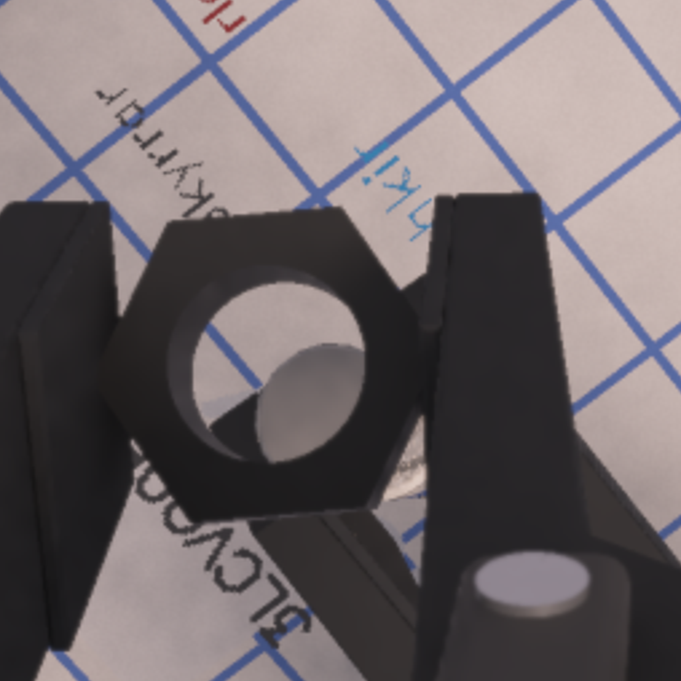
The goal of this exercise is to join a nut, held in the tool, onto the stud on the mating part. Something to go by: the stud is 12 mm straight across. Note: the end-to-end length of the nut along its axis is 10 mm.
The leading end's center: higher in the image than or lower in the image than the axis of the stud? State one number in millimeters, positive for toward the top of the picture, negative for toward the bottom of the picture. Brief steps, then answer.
Leading end at [284, 374], stud at [330, 418]
Gap along the axis ≈ 21.6 mm
Pushed straight on, it lands at [328, 387]
Its miss has a component of 31.4 px toward the top of the picture
Scale that way ≈ 12.94 px/mm
Offset = 31.4 / 12.94 = 2.4 mm
Answer: 2.4
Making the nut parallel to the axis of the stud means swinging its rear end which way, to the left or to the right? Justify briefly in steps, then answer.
Leading end at [284, 374]
10 mm back along its center line: [266, 363]
If it were straight, that would be at [260, 367]
The difference has a component of 6.2 px to the right
At about 15.7 px/mm, that's 6.2 / 15.7 = 0.4 mm
Its rear end leans asin(0.4 / 10) = 2° that way, so its leading end points to the left
Answer: Left
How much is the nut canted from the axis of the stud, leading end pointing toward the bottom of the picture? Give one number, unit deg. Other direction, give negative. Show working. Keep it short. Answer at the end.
Leading end at [284, 374]
10 mm back along its center line: [266, 363]
If it were straight, that would be at [260, 367]
The difference has a component of 4.2 px toward the top of the picture
At about 15.79 px/mm, that's 4.2 / 15.79 = 0.3 mm
Its rear end leans asin(0.3 / 10) = 2° that way, so its leading end points toward the bottom of the picture
Answer: 2
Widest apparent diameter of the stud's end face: 149 px
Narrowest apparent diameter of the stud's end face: 146 px
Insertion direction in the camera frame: [0.05, 0.07, 1.00]
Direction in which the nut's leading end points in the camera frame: [0.01, 0.10, 0.99]
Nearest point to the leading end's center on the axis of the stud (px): [287, 410]
